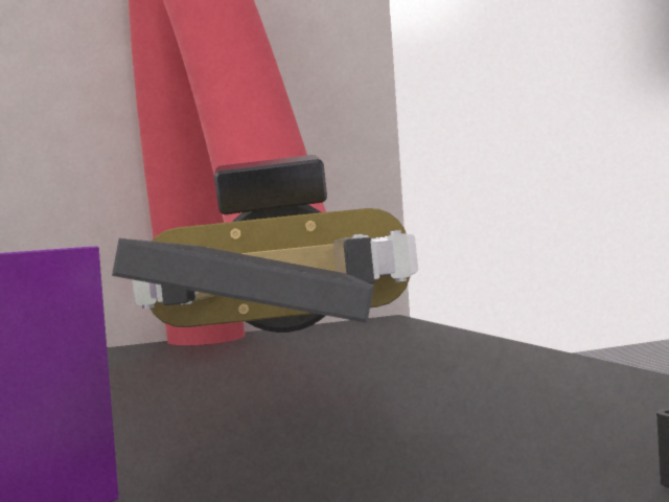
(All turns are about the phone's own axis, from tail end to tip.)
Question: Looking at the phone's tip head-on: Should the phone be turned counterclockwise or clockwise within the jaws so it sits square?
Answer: Counterclockwise
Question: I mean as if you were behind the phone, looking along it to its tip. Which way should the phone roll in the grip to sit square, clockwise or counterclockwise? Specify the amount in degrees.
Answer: Clockwise, 17°
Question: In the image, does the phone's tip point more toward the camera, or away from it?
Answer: Toward
